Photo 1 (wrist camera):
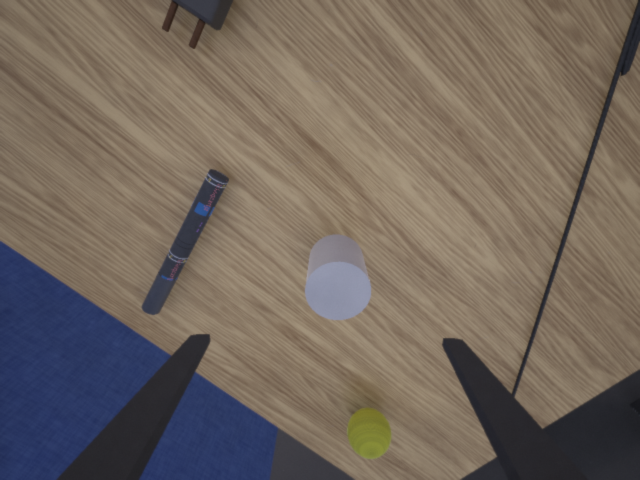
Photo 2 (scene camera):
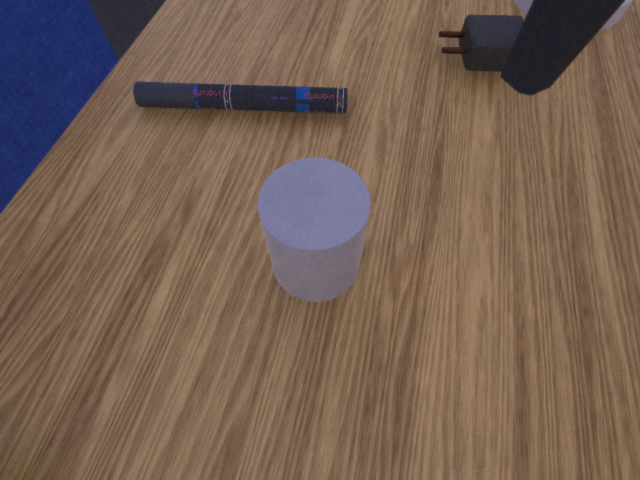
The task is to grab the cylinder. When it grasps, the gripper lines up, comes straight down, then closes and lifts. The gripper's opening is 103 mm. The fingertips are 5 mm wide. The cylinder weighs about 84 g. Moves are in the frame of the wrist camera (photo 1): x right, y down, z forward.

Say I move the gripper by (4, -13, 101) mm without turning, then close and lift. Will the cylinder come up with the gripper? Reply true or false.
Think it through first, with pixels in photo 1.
Open fingertips: (260, 279) and (396, 281)
Their height above the table: 36 mm
Way in: clear.
The fingers overlap it by 19 mm from their tips.
Width at the pads: 45 mm
Once gripped, the pads press on it head-on.
Weight: about 84 g
Center of mass: (336, 274), 1 mm horizontally from the middle of where it's gripped
The pads can hold that.
Answer: true

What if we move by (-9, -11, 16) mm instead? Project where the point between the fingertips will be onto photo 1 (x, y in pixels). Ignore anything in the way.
(307, 306)

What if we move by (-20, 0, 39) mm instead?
(288, 318)

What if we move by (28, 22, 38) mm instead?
(374, 358)

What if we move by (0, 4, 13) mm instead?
(325, 338)
